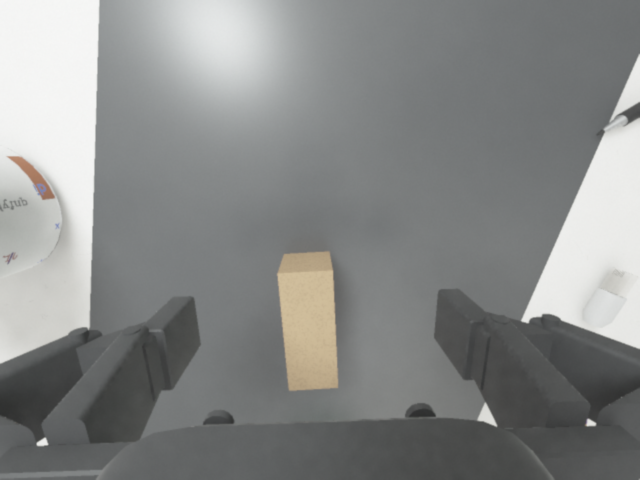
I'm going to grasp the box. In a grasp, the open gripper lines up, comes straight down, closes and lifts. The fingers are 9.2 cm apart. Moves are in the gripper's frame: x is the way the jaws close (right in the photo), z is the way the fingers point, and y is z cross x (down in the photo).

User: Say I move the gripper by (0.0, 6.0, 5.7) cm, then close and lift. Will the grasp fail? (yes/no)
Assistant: no

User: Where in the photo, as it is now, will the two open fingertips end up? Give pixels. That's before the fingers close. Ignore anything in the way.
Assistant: (246, 359) and (390, 354)

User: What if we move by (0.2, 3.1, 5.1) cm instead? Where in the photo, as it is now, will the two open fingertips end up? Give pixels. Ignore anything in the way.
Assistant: (242, 322) and (398, 318)
